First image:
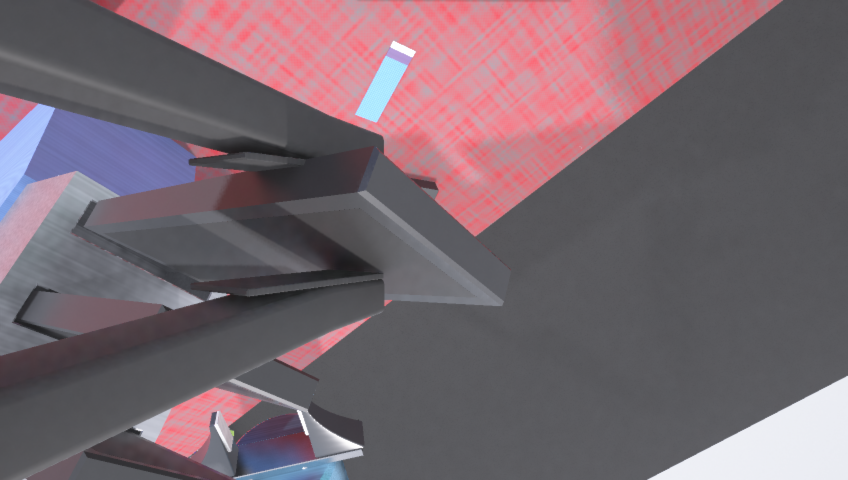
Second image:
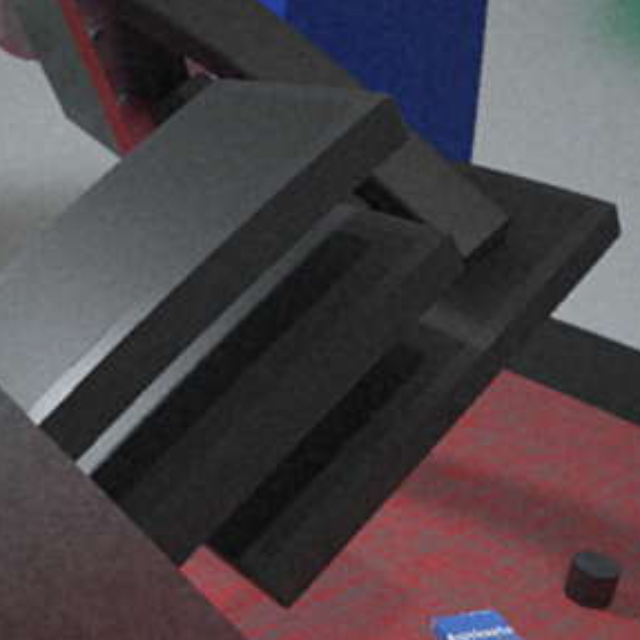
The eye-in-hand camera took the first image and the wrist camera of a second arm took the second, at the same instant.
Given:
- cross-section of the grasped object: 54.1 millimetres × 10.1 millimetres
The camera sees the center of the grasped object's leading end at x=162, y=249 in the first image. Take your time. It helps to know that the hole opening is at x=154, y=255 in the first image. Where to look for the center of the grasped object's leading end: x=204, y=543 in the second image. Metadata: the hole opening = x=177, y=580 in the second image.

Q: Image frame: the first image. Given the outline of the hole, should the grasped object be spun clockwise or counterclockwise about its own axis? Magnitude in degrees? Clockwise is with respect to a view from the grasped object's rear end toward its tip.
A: 2° clockwise
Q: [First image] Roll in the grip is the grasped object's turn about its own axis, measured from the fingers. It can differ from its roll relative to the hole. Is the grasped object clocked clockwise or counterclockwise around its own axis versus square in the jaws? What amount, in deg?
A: 29° clockwise
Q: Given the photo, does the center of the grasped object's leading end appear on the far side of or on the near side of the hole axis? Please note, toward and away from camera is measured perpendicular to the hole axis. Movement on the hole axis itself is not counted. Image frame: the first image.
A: near side
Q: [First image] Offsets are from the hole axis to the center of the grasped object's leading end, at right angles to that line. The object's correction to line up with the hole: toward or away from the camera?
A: Away
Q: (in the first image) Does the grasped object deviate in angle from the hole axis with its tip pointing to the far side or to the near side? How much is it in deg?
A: 1° to the far side
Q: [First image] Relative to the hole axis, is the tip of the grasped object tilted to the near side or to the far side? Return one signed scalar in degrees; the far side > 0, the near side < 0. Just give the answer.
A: 1
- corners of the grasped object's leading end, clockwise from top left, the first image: x=98, y=204, x=224, y=268, x=216, y=287, x=86, y=225
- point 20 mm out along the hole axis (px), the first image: x=179, y=254
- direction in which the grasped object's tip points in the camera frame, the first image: [-0.77, 0.03, 0.63]
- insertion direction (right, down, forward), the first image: [-0.78, 0.02, 0.62]
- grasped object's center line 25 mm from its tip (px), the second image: x=275, y=466
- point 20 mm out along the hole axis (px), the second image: x=236, y=517
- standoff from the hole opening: 10.7 mm
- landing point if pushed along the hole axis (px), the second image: x=173, y=577
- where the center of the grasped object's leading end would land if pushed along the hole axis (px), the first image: x=149, y=249
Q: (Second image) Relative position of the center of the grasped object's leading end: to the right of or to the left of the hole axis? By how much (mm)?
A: 1.2 mm left
